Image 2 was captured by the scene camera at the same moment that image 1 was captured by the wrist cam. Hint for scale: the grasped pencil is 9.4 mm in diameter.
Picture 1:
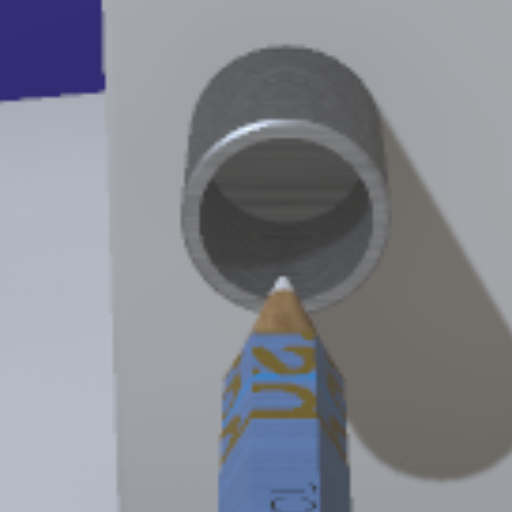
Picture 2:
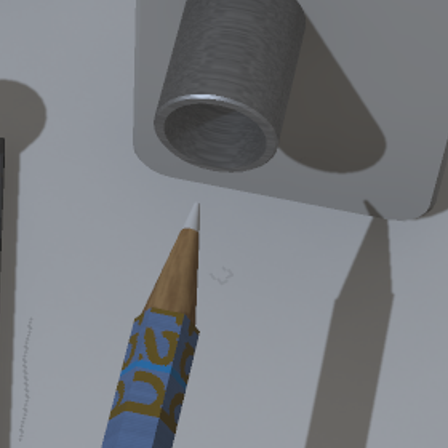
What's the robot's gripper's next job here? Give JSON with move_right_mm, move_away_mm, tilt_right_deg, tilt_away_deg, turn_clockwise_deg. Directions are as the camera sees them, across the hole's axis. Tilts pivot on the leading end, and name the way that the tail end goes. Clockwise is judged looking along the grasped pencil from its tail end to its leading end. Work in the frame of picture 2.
{"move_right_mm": 0.1, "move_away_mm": -1.4, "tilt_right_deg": 0, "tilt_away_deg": 0, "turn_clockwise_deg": 0}
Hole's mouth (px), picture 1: (286, 220)
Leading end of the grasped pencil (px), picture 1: (283, 281)
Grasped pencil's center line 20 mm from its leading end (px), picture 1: (283, 374)
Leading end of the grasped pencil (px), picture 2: (197, 204)
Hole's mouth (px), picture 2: (215, 136)
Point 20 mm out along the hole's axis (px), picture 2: (186, 248)
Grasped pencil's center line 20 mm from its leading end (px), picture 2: (168, 320)
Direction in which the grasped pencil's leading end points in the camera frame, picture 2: [0.22, -0.85, 0.47]
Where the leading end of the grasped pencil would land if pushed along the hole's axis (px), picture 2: (213, 141)
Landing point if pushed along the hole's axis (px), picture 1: (283, 235)
